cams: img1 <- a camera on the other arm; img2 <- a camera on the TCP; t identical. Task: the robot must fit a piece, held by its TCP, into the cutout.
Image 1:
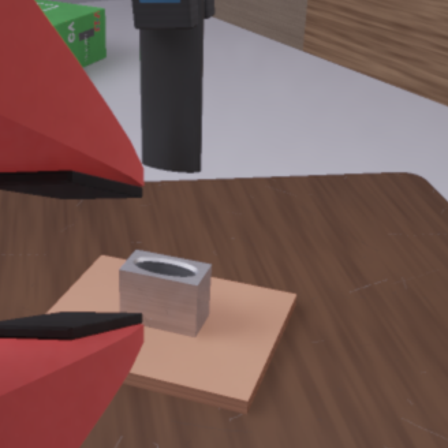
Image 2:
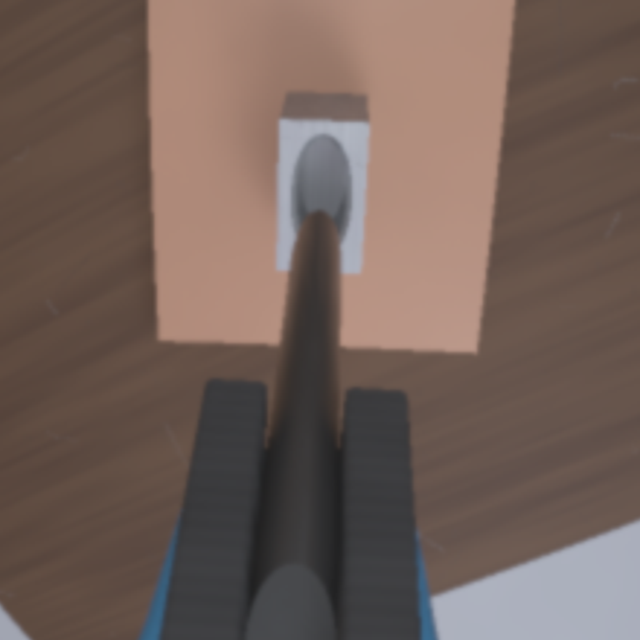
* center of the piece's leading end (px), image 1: [171, 166]
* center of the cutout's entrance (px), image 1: [165, 266]
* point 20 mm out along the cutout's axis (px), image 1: [166, 215]
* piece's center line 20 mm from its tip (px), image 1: [171, 107]
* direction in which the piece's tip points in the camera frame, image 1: [-0.01, 0.88, 0.48]
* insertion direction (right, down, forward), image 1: [-0.03, 0.88, 0.48]
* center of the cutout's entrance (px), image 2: [321, 198]
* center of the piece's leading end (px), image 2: [315, 276]
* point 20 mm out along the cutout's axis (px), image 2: [318, 239]
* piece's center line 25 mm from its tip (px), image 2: [309, 362]
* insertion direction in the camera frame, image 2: [0.00, -0.56, 0.83]
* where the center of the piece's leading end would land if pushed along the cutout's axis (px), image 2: [321, 191]
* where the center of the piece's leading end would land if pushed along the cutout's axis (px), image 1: [169, 267]
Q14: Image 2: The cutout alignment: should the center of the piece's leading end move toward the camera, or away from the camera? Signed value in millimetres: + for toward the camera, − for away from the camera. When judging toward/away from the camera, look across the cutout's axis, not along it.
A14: -1.4
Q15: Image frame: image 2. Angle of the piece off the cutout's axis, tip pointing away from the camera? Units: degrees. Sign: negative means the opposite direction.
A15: -1
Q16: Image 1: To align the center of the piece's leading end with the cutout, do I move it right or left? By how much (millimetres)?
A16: 1.3 mm left
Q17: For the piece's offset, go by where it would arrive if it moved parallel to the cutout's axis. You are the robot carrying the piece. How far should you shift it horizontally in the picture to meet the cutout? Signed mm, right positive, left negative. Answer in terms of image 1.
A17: -1.3 mm
